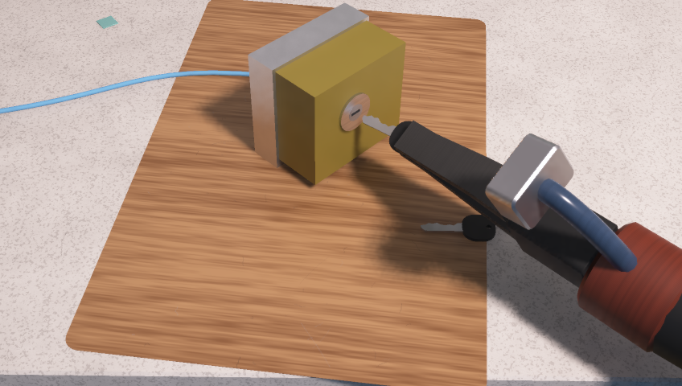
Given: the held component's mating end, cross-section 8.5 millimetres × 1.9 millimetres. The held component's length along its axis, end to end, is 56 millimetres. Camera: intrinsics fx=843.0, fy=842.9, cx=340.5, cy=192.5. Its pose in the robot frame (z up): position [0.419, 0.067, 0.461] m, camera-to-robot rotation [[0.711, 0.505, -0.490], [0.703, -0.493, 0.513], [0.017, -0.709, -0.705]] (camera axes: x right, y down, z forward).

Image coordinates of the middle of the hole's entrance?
[355, 112]

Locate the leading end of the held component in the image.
[363, 117]

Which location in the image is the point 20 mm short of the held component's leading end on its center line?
[383, 126]

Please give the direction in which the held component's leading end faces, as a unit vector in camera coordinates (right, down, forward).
[-0.71, -0.40, 0.58]

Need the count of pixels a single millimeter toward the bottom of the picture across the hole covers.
1.3

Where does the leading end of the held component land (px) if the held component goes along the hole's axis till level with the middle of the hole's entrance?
[360, 114]

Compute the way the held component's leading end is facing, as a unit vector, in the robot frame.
[-0.99, 0.00, -0.14]

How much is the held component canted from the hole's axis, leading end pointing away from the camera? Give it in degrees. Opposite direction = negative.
6.0

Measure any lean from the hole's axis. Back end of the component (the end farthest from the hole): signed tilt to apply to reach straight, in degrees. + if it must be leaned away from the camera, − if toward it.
6.0°

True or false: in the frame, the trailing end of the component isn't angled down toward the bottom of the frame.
True

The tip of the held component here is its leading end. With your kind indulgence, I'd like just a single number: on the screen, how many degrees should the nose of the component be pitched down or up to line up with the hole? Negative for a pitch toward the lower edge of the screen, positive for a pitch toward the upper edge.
+5.3°

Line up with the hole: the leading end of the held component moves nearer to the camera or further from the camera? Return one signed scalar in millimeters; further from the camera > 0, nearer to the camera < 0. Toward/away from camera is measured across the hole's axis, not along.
-7.0

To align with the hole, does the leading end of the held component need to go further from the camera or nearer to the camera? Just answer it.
nearer

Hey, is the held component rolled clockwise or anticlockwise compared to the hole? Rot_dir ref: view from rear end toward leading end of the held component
anticlockwise

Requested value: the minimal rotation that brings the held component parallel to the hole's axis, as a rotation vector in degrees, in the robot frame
[0, 8, 0]

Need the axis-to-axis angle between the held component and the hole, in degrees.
8.0
